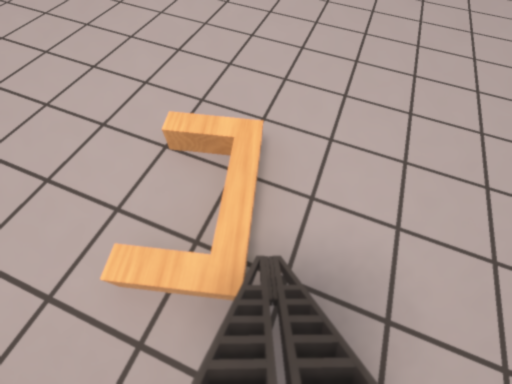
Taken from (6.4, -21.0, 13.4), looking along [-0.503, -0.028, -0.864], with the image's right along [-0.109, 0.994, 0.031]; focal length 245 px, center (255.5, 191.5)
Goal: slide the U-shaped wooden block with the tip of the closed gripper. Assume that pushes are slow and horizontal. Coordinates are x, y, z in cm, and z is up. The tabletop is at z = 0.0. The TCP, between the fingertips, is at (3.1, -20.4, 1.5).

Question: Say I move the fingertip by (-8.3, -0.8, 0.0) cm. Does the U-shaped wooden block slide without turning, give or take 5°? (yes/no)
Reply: yes

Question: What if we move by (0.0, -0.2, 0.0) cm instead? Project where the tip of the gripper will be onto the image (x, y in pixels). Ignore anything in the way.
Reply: (265, 258)

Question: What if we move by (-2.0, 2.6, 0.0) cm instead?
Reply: (320, 226)

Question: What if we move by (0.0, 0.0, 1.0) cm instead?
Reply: (270, 253)

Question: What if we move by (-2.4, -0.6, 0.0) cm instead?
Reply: (261, 212)
